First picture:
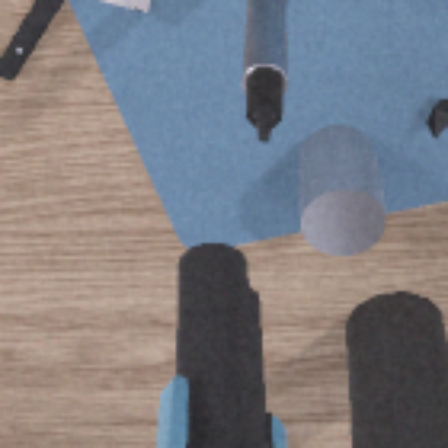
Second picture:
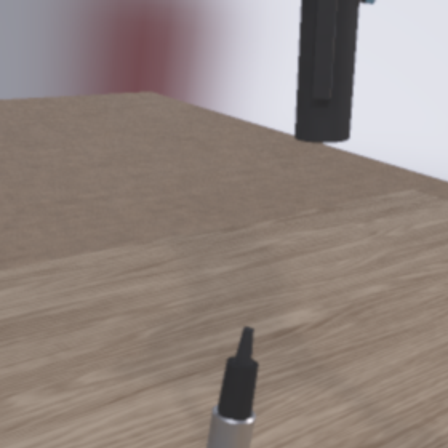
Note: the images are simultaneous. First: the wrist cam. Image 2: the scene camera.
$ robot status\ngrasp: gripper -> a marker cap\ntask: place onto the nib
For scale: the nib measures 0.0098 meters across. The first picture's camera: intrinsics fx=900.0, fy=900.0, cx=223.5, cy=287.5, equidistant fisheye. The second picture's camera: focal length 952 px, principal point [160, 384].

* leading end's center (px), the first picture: [212, 265]
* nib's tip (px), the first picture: [264, 137]
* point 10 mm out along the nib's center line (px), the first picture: [263, 161]
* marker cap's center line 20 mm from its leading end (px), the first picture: [214, 349]
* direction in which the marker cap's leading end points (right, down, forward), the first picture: [-0.02, -0.77, 0.64]
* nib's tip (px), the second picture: [248, 328]
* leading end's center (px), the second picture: [321, 138]
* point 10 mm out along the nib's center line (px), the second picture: [254, 293]
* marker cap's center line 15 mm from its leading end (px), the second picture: [325, 74]
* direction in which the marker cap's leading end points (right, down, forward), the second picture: [0.01, 0.92, 0.40]
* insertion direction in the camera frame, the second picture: [-0.12, 0.89, 0.44]
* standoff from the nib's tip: 51.1 mm
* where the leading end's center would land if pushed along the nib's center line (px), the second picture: [285, 329]
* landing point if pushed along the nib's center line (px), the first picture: [225, 120]

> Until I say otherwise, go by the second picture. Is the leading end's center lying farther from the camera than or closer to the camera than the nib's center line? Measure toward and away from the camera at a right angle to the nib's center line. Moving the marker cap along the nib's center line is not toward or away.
farther

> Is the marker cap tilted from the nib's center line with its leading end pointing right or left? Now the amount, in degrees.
8 degrees right

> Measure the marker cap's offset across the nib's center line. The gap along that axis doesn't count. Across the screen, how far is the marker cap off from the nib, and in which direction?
9.6 mm to the right

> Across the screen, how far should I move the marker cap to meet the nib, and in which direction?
9.6 mm to the left
